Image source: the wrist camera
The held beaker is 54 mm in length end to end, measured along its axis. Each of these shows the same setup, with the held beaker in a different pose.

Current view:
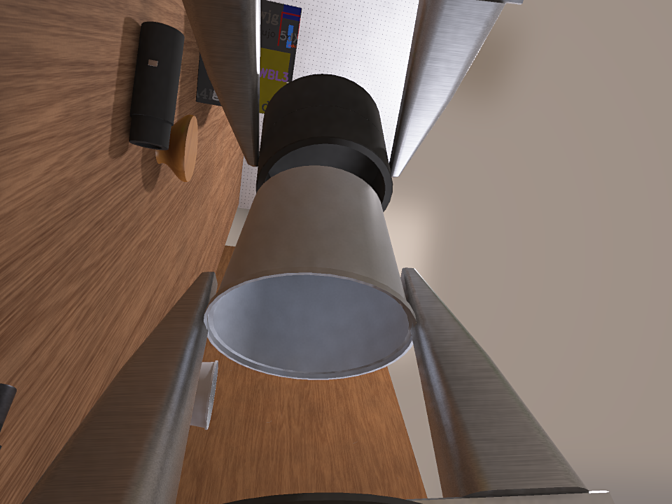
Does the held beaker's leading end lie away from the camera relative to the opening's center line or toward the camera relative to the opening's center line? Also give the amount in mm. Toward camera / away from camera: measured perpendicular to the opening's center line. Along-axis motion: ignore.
toward, 9.8 mm

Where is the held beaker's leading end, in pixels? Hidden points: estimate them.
(317, 216)

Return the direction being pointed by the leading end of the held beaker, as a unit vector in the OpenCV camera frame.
[0.01, -0.77, 0.64]

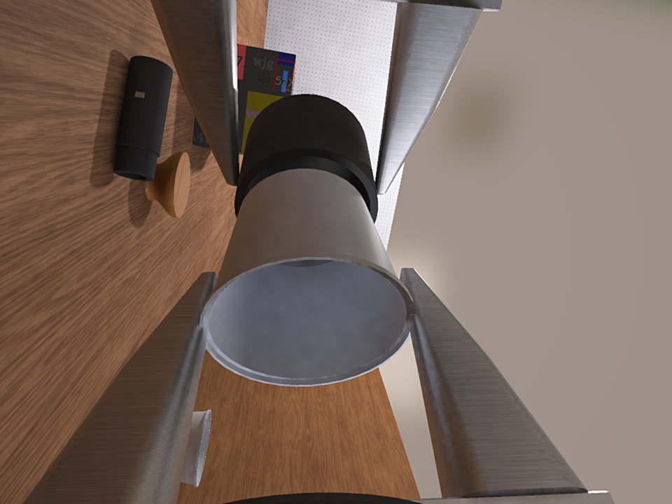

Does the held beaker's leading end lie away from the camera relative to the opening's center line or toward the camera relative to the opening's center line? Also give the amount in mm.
toward, 3.7 mm

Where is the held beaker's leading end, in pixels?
(304, 222)

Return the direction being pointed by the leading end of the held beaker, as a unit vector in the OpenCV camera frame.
[-0.09, -0.70, 0.71]

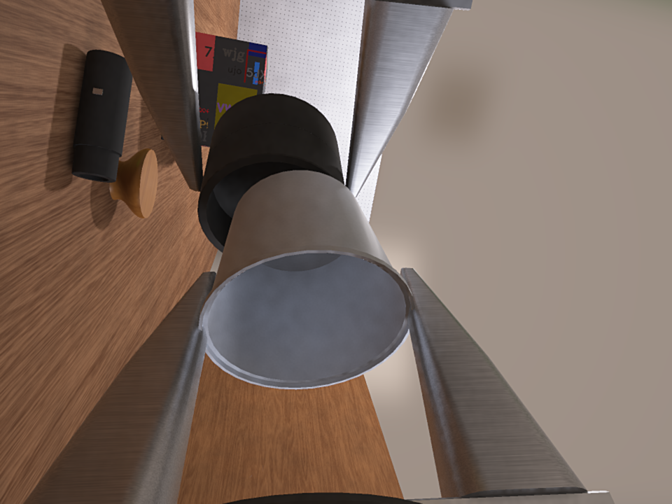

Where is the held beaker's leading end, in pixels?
(298, 225)

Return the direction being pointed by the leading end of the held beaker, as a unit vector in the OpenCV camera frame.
[-0.13, -0.66, 0.74]

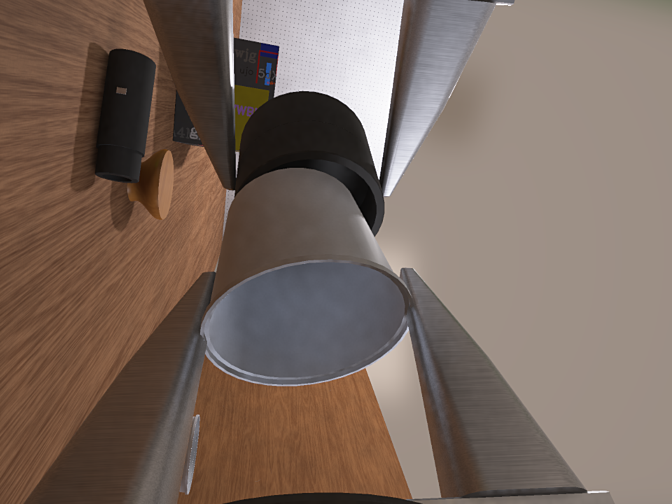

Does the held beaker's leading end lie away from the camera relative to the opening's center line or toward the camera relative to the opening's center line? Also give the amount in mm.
toward, 0.1 mm

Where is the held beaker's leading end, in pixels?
(293, 221)

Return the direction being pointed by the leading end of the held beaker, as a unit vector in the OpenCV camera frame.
[-0.17, -0.71, 0.68]

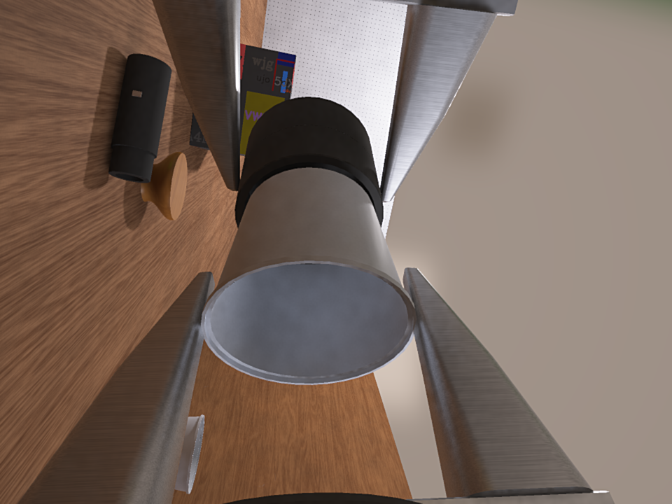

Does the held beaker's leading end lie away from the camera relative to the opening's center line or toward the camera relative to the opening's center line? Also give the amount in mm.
toward, 2.7 mm

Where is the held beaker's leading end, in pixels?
(310, 221)

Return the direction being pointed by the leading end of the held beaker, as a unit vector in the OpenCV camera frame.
[-0.04, -0.72, 0.70]

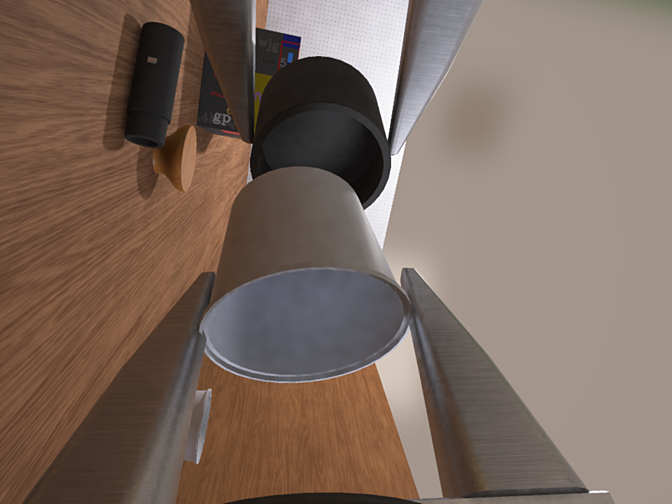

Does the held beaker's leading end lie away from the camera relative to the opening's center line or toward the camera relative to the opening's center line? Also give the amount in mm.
away, 6.0 mm

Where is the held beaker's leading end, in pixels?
(296, 218)

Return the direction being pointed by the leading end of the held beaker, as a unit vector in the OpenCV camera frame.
[-0.13, -0.75, 0.65]

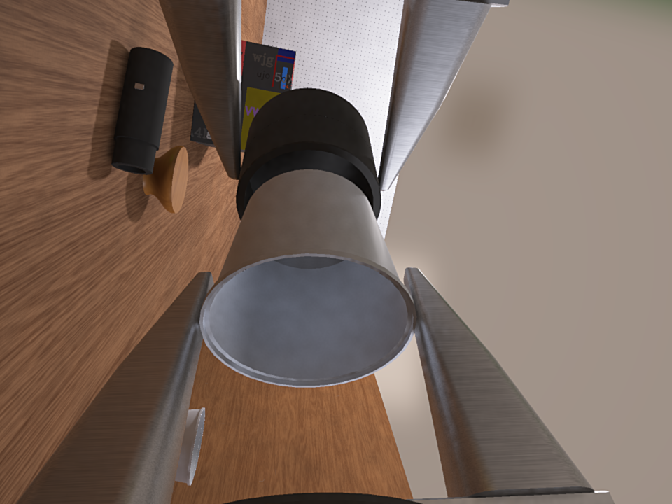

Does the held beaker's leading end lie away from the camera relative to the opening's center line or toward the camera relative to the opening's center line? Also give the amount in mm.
0.0 mm

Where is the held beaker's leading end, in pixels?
(309, 224)

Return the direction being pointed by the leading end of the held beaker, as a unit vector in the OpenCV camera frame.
[-0.04, -0.68, 0.73]

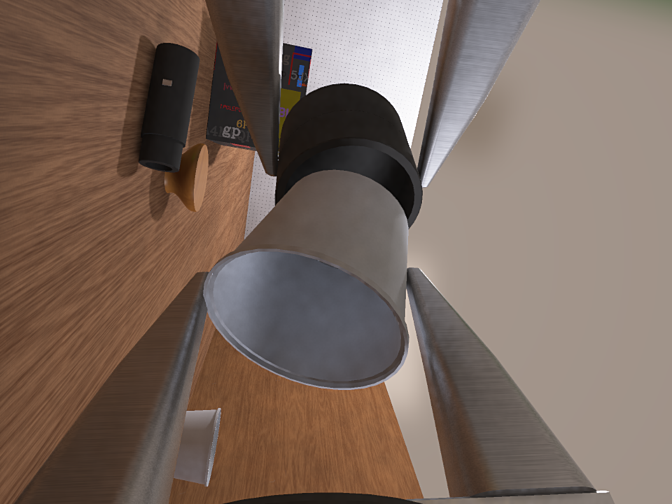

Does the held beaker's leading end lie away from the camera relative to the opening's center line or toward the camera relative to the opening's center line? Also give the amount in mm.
away, 2.7 mm

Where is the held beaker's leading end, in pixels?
(344, 225)

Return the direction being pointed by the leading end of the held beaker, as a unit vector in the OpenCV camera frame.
[0.27, -0.66, 0.70]
